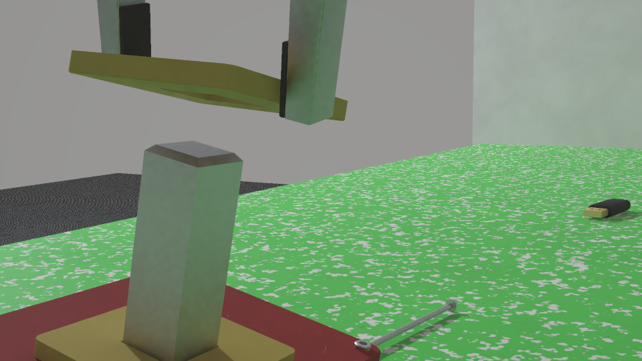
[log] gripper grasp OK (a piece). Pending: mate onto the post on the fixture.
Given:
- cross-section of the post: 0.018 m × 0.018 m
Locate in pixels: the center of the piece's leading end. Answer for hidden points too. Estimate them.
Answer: (211, 97)
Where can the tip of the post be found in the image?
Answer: (195, 148)
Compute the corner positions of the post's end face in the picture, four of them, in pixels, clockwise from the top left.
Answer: (155, 144), (192, 140), (234, 153), (198, 157)
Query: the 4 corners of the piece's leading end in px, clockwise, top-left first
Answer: (63, 71), (227, 89), (348, 121), (200, 103)
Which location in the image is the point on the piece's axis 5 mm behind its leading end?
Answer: (214, 78)
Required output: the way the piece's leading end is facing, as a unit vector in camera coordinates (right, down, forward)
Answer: [-0.16, 0.99, 0.02]
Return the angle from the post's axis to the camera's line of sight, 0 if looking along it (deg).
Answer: 78
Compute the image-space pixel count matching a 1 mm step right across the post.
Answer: 3.9
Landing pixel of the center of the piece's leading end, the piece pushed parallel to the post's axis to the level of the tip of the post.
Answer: (204, 151)
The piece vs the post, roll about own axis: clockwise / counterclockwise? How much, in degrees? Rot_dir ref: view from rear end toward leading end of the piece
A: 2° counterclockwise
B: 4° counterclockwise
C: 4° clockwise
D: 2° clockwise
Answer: D
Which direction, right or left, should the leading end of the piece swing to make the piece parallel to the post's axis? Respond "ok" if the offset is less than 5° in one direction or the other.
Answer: ok
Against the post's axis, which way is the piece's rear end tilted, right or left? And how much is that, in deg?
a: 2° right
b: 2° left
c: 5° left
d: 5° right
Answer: a
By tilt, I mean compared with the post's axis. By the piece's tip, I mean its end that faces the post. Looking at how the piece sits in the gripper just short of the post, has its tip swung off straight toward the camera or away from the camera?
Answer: Its tip has swung 12° toward the camera.
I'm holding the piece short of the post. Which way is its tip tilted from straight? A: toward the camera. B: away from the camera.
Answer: A
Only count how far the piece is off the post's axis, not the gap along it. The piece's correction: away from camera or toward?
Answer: Away from the camera.
